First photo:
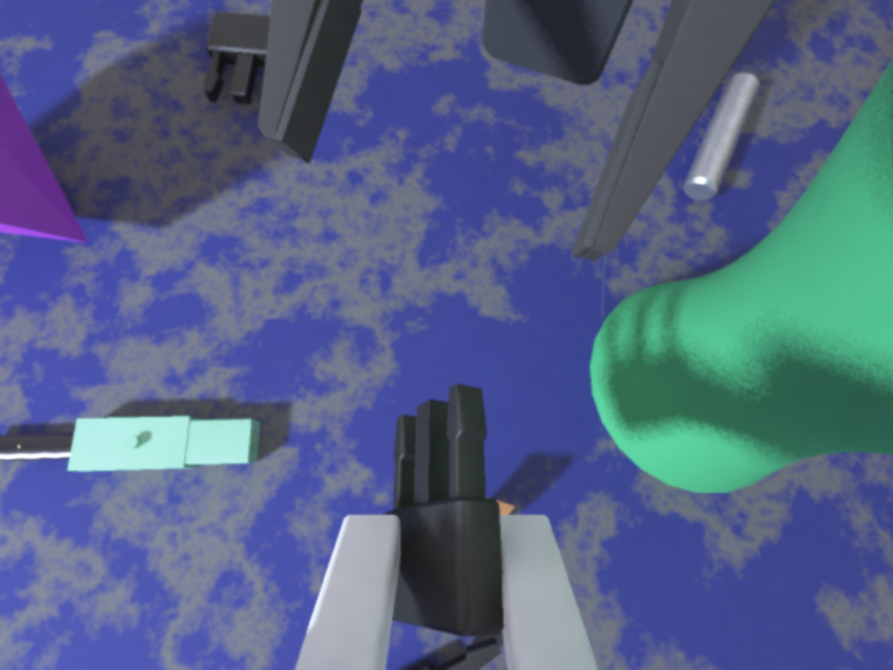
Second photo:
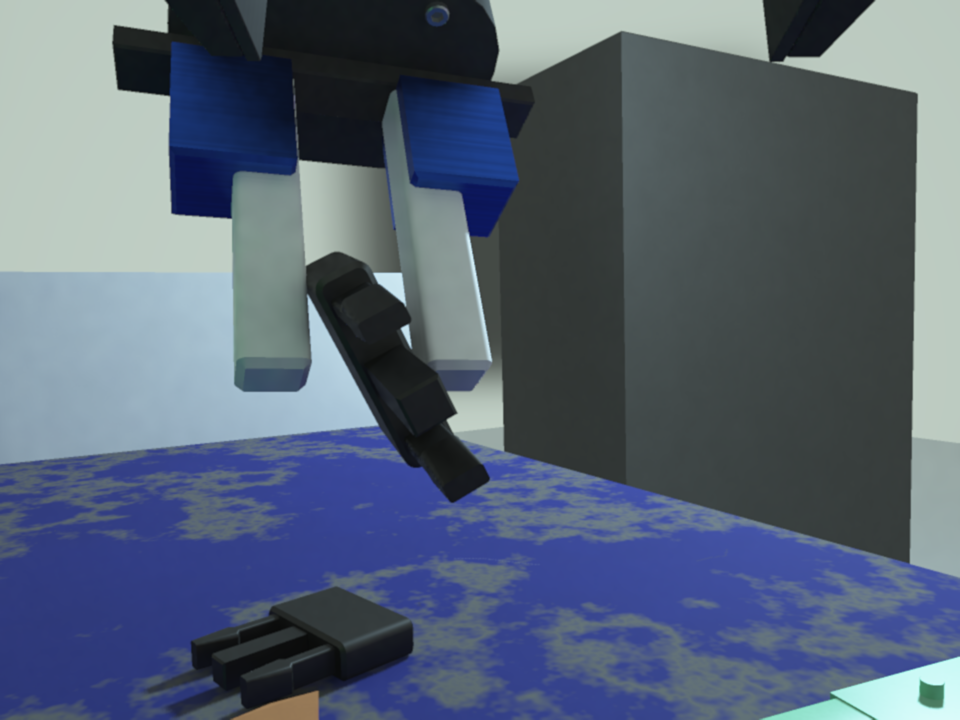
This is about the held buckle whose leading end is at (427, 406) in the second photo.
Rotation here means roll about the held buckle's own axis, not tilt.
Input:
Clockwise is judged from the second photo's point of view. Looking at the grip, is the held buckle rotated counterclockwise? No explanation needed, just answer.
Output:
Yes
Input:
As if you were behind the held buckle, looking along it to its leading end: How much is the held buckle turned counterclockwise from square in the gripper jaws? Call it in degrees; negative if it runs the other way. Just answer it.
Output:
-30
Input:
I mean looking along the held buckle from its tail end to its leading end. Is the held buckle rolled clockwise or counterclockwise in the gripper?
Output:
Clockwise
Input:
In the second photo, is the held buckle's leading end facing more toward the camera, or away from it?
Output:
Toward
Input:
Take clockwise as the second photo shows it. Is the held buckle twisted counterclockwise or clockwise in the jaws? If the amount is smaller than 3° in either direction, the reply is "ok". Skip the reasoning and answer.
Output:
Counterclockwise
